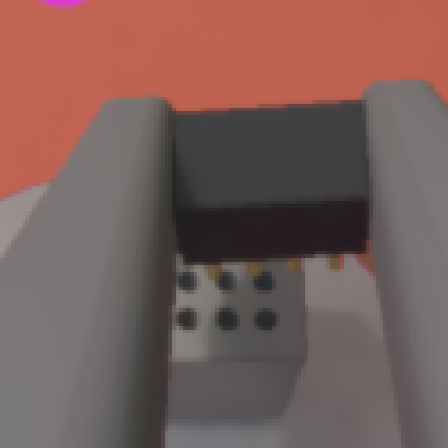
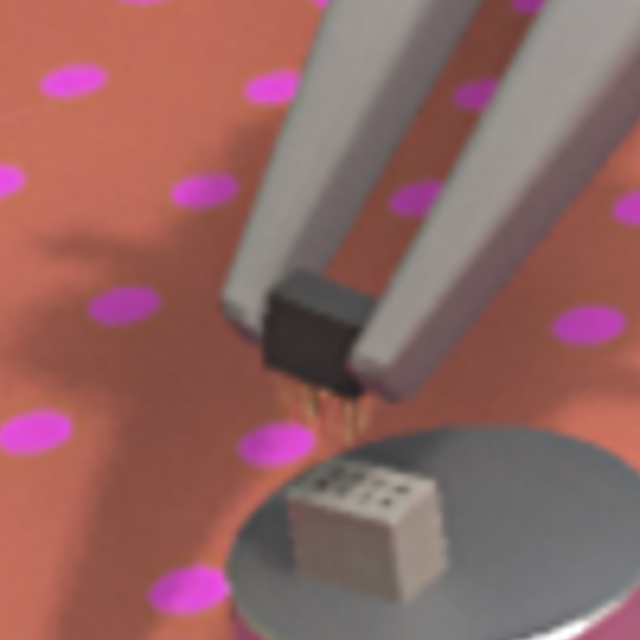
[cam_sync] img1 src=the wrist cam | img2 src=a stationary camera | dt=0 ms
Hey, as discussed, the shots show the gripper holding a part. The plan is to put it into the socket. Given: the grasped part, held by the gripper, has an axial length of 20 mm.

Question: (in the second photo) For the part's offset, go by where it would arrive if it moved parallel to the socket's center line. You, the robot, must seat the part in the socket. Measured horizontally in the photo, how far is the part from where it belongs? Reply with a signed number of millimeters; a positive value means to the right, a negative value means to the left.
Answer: -3.8 mm
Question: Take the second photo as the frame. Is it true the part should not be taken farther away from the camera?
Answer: Yes
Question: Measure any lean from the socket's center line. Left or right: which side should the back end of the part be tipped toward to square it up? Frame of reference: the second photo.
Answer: Left
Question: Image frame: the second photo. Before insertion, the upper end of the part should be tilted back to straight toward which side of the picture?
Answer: Left
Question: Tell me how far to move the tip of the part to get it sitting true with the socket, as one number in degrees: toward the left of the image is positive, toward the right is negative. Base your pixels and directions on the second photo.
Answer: -11°
